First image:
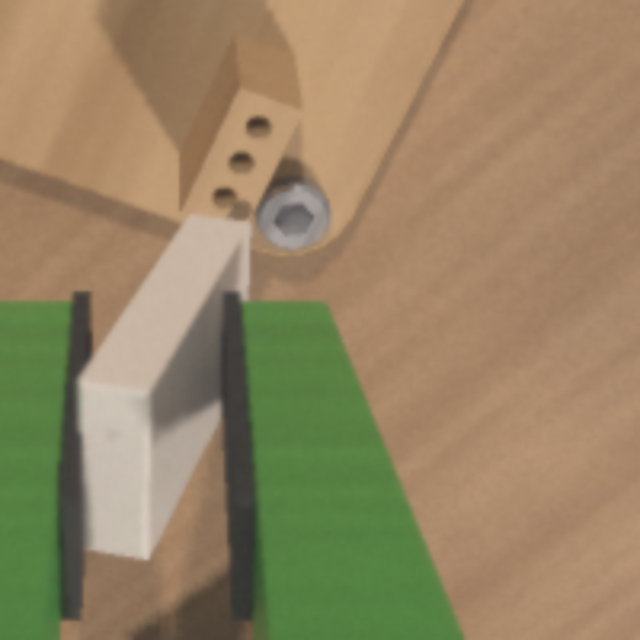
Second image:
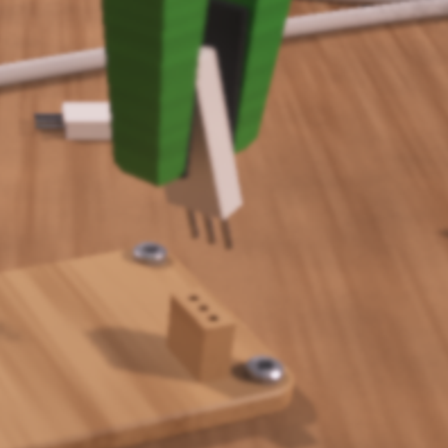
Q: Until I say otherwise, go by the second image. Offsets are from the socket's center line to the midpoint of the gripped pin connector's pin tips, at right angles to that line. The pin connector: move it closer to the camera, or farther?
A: Farther

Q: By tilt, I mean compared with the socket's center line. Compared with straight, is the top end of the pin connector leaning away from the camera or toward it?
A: Toward

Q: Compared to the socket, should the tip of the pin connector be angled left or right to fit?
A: Left.

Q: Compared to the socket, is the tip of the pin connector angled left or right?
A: Right.

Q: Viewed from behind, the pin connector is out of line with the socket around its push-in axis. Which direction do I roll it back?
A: Clockwise

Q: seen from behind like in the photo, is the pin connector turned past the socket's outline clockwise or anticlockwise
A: anticlockwise

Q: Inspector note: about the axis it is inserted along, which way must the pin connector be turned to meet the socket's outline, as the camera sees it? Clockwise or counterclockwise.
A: clockwise
